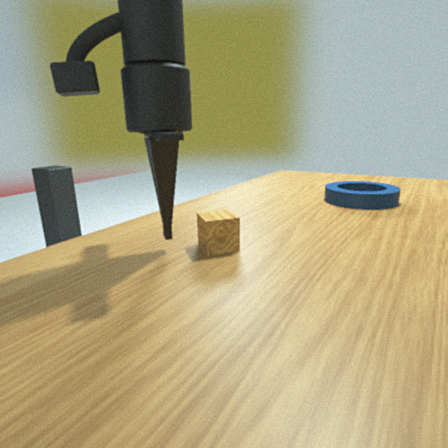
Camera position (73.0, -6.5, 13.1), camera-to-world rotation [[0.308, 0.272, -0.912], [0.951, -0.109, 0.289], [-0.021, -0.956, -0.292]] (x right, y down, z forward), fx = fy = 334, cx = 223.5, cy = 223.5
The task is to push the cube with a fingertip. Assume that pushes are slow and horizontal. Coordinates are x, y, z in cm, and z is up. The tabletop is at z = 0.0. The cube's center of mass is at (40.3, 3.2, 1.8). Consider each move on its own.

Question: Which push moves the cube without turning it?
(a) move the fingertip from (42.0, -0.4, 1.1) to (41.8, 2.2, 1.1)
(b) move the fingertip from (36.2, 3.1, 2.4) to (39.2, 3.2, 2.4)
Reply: (b)

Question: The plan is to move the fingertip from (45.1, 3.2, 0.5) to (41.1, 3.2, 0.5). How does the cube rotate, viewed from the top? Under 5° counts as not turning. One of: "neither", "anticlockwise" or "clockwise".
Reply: neither

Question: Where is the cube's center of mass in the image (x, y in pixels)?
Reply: (218, 231)

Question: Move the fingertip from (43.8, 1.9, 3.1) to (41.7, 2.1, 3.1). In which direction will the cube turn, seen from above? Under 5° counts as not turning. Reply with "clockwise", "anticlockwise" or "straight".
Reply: clockwise

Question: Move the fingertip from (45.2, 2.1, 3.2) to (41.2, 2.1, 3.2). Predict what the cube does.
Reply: It slides, and turns clockwise by about 20° (seen from above).
